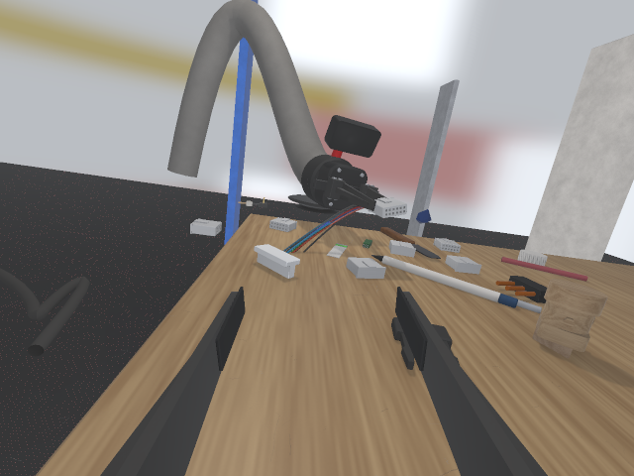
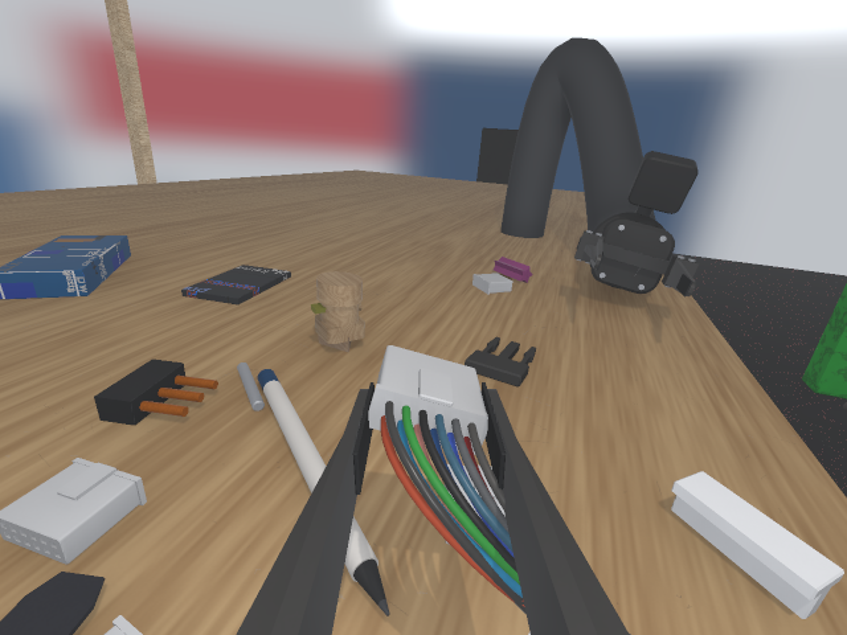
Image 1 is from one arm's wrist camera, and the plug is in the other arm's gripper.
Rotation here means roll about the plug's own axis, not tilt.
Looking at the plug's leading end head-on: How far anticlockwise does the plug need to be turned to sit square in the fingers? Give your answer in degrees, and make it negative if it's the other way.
-17

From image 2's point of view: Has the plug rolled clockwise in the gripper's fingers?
Yes

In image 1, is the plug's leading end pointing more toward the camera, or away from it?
Toward
